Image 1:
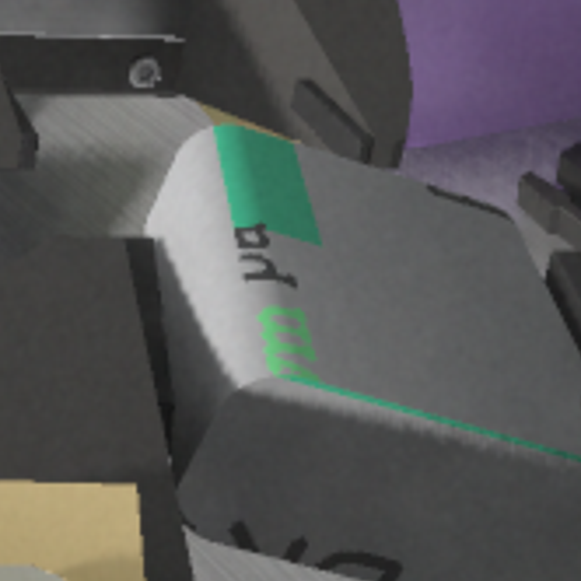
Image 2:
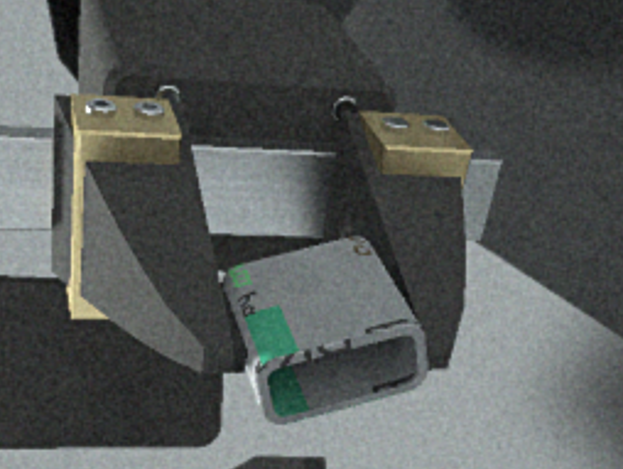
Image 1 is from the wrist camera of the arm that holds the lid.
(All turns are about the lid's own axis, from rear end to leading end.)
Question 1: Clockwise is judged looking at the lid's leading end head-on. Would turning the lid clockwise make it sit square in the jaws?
Yes
